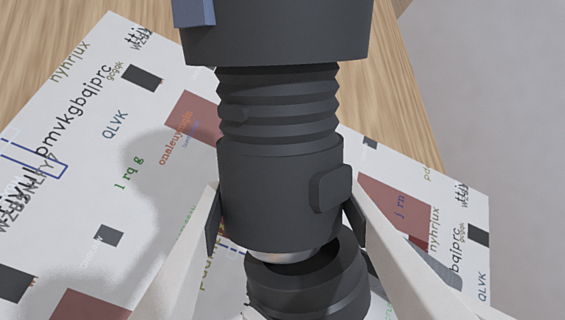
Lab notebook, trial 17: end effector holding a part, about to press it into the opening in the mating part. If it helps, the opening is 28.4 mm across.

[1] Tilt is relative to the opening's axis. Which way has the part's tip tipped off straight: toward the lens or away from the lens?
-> Toward the lens, by 3°.
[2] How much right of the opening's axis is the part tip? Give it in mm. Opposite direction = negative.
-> -5
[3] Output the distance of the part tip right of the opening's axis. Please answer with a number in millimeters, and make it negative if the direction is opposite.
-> -5
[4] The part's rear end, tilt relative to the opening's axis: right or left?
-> Right
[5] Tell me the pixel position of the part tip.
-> (283, 242)
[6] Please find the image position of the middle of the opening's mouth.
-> (300, 248)
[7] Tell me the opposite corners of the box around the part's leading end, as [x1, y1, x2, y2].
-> [246, 225, 321, 263]
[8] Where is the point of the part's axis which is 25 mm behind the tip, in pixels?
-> (281, 176)
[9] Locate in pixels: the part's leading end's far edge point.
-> (280, 225)
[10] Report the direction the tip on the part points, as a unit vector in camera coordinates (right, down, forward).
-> [0.04, 0.95, 0.31]
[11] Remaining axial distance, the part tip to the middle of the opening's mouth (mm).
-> 4 mm
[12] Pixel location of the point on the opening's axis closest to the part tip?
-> (298, 239)
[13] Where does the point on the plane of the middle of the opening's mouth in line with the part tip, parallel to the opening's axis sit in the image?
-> (286, 251)
